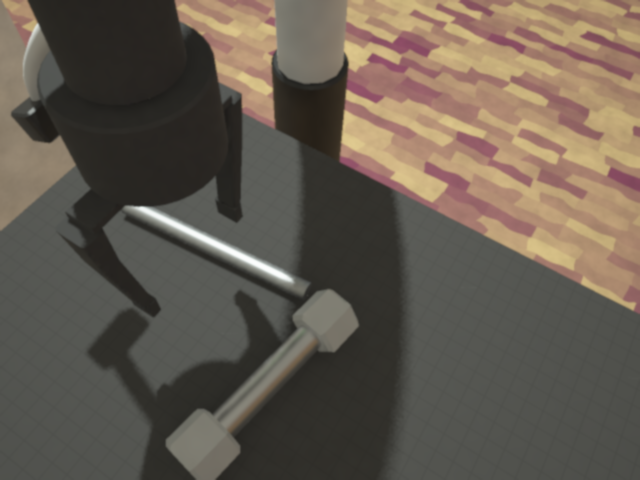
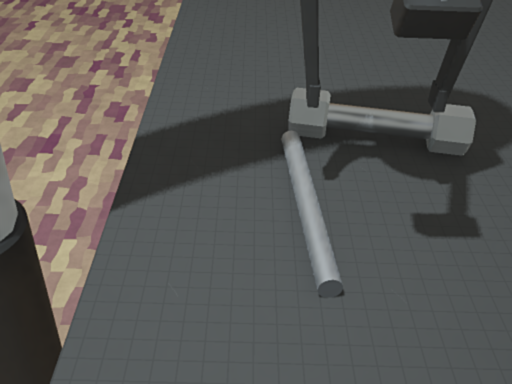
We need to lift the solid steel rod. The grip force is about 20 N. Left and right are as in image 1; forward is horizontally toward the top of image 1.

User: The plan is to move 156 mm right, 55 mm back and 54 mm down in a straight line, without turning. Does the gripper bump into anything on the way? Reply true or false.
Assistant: false
